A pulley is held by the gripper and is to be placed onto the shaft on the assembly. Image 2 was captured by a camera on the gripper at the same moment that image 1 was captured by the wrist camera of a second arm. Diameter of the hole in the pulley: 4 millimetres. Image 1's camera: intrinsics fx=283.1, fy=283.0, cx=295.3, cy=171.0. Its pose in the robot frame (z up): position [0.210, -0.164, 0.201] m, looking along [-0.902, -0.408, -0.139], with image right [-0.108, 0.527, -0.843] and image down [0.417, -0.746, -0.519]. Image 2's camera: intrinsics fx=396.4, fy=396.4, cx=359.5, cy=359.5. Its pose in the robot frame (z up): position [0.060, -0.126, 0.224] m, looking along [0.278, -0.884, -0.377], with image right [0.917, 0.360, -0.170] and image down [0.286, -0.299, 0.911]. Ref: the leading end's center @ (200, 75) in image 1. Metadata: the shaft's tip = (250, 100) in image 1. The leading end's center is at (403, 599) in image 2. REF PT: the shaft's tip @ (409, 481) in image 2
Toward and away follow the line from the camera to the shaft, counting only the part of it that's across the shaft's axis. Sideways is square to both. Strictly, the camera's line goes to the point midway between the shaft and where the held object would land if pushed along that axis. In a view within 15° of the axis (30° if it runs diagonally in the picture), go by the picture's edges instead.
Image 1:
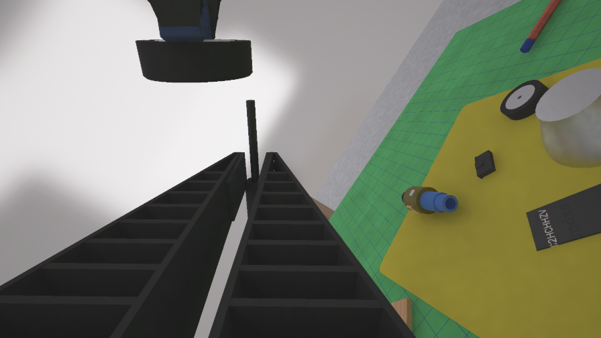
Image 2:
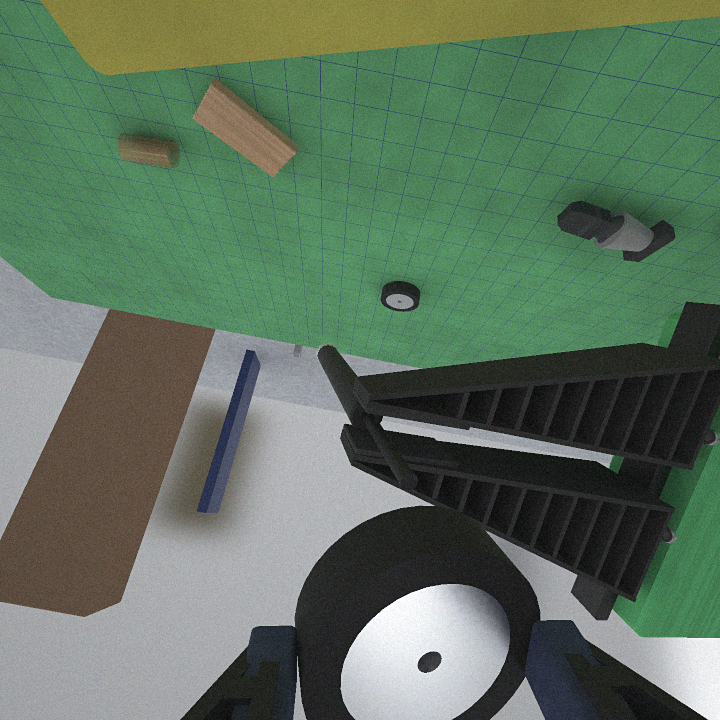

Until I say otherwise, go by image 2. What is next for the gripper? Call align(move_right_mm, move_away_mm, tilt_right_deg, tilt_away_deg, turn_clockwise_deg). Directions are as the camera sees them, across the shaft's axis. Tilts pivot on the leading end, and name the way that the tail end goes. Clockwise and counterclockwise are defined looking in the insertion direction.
align(11.0, -14.6, -1, -1, 0)
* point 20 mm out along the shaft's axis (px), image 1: (246, 45)
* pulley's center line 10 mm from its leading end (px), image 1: (196, 46)
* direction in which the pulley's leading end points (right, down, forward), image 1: [-0.01, 0.90, 0.44]
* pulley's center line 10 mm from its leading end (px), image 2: (424, 650)
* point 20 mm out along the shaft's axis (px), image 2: (453, 551)
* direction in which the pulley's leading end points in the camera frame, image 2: [-0.24, -0.23, 0.94]
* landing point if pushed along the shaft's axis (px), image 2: (388, 562)
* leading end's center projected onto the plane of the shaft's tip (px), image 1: (204, 100)
